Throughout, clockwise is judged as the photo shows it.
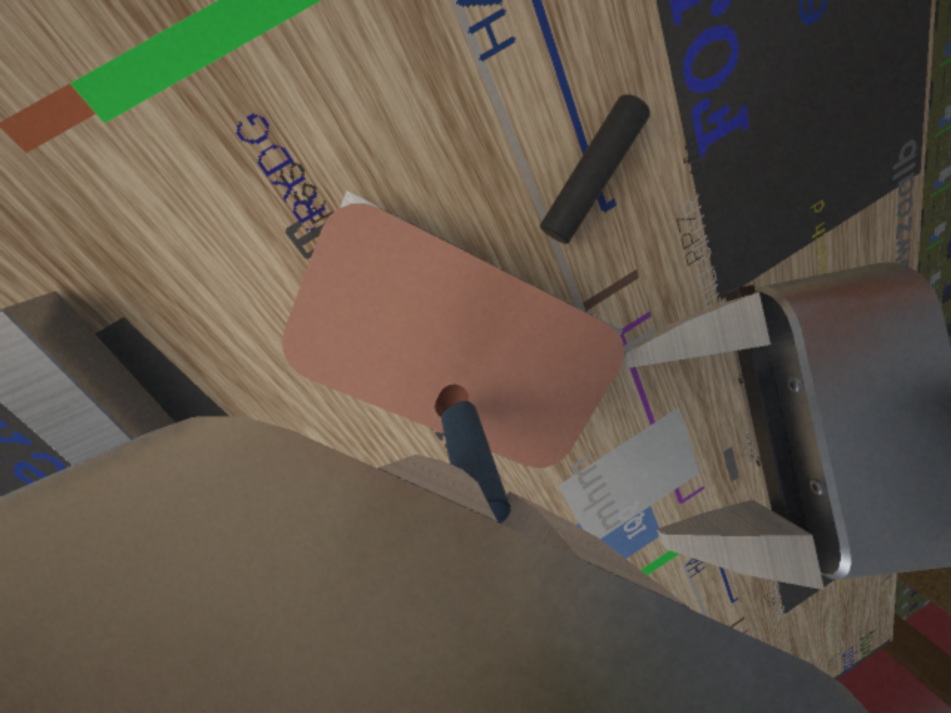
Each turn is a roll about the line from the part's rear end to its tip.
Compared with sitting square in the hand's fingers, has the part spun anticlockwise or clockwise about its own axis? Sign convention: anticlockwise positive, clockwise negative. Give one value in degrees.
-30
